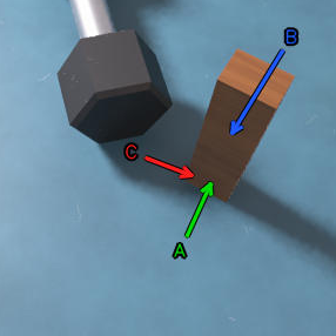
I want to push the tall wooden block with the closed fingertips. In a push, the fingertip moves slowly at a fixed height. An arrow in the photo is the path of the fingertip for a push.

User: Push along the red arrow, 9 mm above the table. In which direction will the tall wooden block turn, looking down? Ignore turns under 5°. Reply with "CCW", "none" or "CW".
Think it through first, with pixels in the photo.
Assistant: The push goes from (146, 158) to (191, 175).
In the photo, it goes mostly right.
The center of mass is at (231, 136). Projected to the push's height, it's at (215, 172).
The push's line passes below the center of mass.
Pushing right, below the center of mass, turns it counterclockwise.
Answer: CCW
